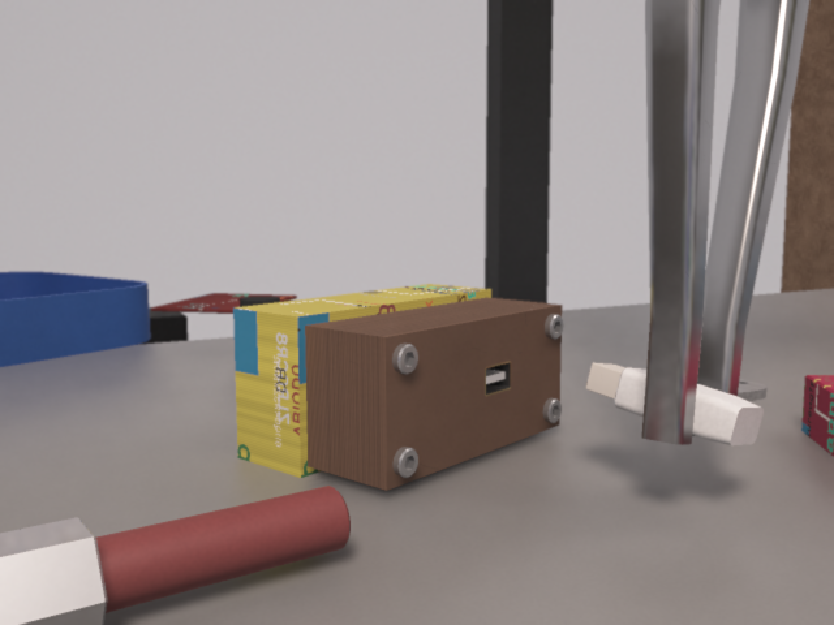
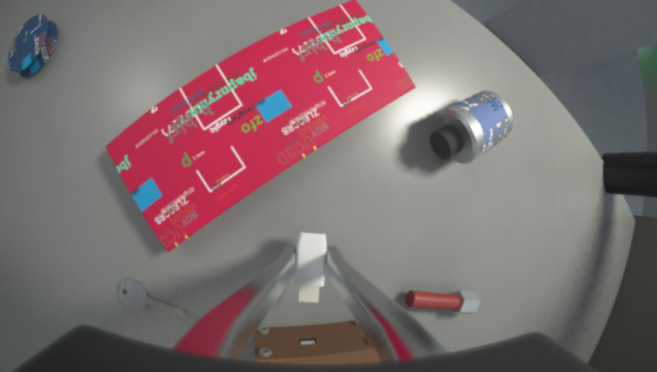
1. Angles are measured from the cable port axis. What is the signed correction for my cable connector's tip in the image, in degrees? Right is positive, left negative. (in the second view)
3.1°

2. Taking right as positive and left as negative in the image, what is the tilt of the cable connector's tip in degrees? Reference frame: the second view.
-3.1°

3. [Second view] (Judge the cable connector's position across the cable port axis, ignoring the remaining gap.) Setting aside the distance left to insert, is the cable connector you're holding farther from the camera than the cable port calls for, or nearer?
Nearer

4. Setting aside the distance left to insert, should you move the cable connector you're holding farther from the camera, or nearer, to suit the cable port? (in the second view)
Farther

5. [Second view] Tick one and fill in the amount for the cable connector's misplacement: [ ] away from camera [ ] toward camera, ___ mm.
Toward camera, 4.5 mm

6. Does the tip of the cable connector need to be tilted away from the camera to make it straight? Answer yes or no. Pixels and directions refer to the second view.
yes

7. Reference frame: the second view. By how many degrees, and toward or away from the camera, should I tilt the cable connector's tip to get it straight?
8.7 degrees, away from the camera.
